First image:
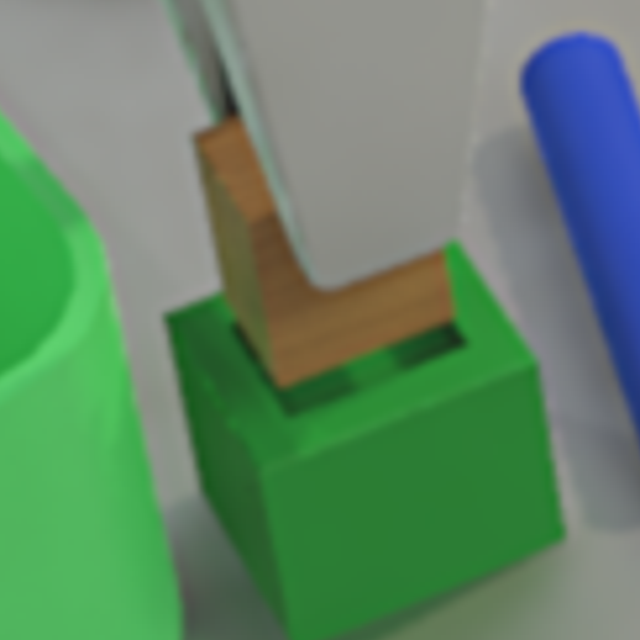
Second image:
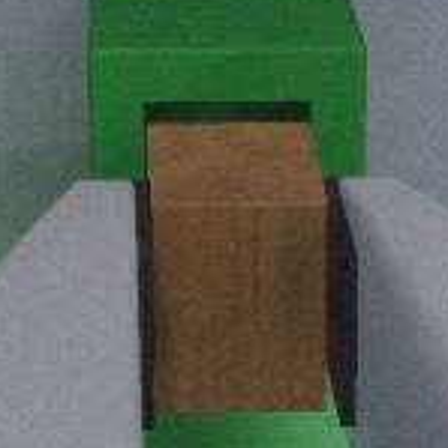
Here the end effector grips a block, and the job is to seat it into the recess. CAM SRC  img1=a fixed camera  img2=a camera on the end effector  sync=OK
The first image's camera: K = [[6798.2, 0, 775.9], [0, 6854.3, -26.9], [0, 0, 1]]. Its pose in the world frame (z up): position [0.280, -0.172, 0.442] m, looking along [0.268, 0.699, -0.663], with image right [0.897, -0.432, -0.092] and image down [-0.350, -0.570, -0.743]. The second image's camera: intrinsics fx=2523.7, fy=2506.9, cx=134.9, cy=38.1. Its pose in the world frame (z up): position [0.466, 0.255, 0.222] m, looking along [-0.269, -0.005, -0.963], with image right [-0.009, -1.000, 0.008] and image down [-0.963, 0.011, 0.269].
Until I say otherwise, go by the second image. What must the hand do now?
It's lined up and straight, so guide it straight in.
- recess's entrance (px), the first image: [348, 334]
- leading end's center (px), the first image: [339, 307]
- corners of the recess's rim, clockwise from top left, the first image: [227, 323], [408, 250], [470, 345], [287, 419]
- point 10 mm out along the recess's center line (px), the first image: [333, 252]
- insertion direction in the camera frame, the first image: [0.09, 0.74, 0.66]
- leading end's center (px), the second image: [227, 219]
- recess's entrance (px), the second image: [227, 202]
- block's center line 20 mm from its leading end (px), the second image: [239, 310]
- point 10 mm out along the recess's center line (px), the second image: [232, 243]
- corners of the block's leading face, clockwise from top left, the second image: [147, 123], [308, 121], [306, 314], [149, 315]
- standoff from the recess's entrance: 3 mm
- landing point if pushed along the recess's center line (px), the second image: [226, 206]
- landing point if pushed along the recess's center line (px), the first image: [344, 335]
